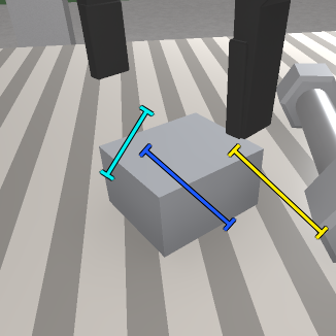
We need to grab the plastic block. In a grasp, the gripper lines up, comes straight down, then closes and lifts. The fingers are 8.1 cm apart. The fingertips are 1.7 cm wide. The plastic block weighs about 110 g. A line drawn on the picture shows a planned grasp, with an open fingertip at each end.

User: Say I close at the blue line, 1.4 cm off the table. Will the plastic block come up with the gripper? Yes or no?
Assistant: Yes
